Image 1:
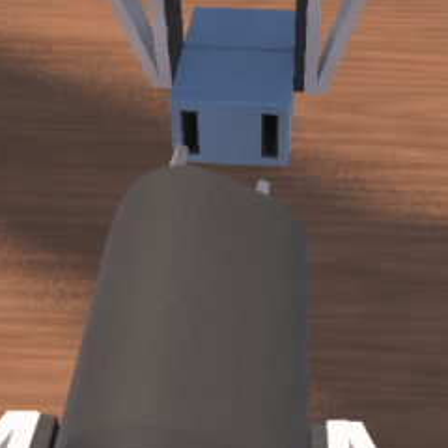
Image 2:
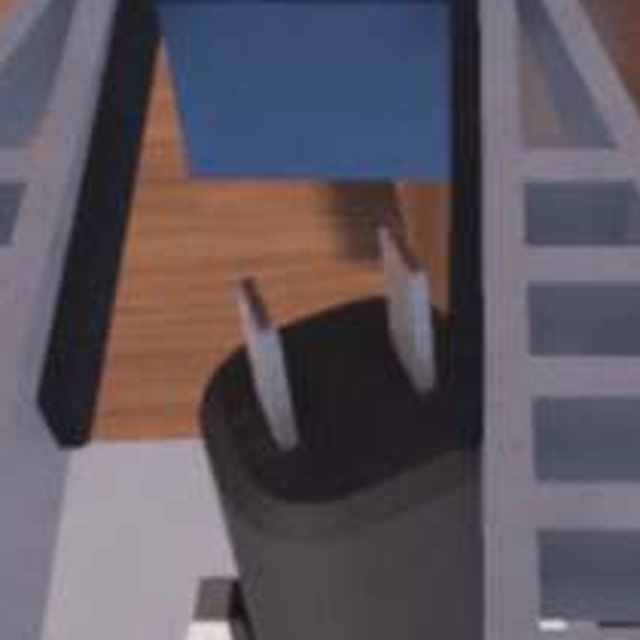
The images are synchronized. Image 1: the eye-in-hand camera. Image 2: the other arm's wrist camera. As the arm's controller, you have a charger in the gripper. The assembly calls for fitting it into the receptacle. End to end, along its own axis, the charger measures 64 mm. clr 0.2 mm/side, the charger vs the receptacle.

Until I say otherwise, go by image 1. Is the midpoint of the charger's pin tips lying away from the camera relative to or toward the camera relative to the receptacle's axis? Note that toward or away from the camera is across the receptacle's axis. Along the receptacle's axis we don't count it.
Toward
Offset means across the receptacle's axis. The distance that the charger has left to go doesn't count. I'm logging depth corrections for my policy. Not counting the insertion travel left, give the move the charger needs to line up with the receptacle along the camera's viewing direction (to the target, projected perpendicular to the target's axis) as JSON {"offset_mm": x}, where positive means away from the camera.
{"offset_mm": 1.6}
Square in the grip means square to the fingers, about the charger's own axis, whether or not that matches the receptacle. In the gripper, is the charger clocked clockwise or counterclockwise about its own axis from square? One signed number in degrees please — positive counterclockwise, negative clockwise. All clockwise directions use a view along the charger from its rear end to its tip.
-24
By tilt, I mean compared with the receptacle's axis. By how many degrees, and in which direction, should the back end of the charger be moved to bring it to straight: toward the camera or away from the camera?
2°, away from the camera
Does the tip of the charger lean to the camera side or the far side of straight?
It leans to the far side, by 2°.
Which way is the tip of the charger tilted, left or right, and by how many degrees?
Left, 2 degrees
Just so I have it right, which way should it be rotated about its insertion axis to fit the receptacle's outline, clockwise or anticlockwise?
Anticlockwise
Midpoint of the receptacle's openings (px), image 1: [229, 134]
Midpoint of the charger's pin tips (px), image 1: [216, 180]
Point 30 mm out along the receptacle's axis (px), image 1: [209, 251]
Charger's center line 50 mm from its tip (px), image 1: [185, 425]
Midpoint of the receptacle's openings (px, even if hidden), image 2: [325, 128]
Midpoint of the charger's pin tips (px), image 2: [329, 276]
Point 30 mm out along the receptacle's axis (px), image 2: [346, 363]
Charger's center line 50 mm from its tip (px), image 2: [376, 590]
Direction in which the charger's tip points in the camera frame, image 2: [-0.04, -0.77, -0.64]
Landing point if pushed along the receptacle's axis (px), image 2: [317, 145]
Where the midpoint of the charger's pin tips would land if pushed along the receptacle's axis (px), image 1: [226, 124]
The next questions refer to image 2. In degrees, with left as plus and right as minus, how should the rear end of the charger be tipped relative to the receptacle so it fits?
+2°
